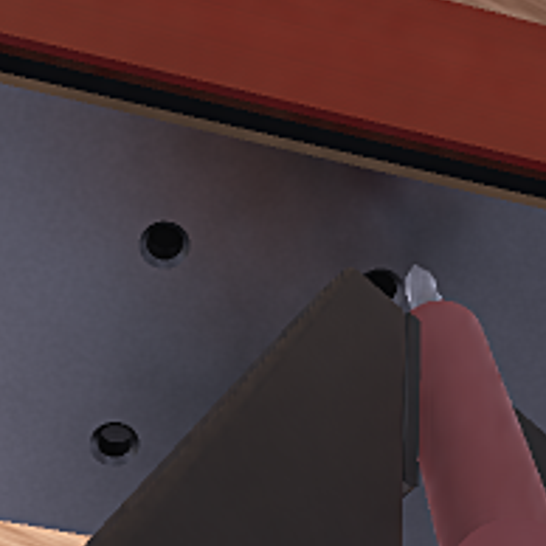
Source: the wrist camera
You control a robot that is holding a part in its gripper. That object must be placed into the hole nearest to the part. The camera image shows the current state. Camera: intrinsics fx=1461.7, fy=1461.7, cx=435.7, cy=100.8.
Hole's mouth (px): (379, 291)
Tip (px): (414, 267)
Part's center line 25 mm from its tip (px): (445, 367)
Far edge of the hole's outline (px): (384, 307)
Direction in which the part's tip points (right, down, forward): [-0.13, -0.26, 0.96]
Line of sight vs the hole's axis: 23 degrees
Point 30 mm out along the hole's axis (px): (410, 415)
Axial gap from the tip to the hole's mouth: 2.9 mm
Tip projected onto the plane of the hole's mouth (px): (411, 257)

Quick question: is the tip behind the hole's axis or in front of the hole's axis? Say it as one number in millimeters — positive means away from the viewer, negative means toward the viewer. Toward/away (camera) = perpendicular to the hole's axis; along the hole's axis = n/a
-2.8

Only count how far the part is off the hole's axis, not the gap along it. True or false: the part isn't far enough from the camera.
True

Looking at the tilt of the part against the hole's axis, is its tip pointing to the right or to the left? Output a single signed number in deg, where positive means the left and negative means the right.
0
